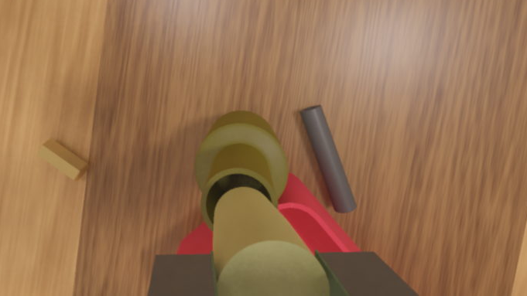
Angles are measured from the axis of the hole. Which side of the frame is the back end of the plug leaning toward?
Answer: Right
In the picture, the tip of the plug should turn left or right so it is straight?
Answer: right
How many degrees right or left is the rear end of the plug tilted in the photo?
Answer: 9° right.
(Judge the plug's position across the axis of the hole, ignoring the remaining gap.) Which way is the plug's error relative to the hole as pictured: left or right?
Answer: Right
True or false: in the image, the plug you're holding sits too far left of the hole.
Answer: False
